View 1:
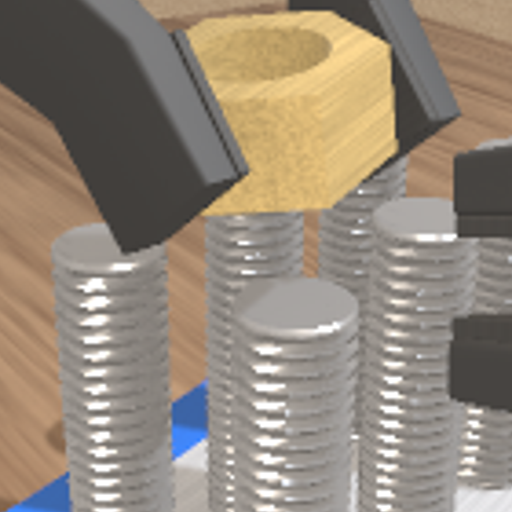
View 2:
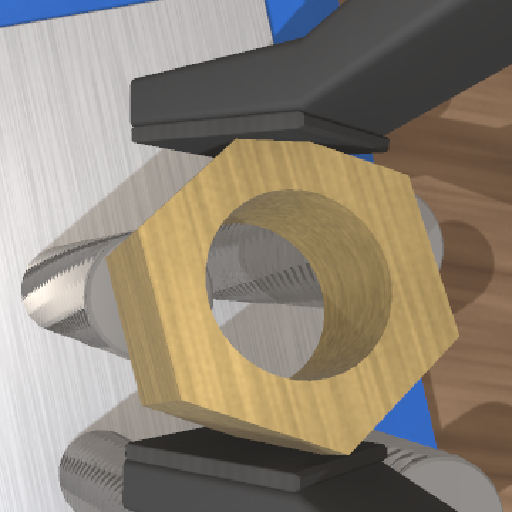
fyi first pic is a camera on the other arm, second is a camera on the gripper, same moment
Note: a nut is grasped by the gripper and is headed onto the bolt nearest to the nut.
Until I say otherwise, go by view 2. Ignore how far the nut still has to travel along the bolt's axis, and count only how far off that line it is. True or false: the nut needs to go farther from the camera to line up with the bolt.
False
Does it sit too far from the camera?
Yes.
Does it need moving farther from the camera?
No.
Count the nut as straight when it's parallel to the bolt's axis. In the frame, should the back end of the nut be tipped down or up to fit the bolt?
down
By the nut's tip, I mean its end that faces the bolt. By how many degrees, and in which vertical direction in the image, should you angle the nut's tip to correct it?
9° up
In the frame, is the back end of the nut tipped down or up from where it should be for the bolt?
up
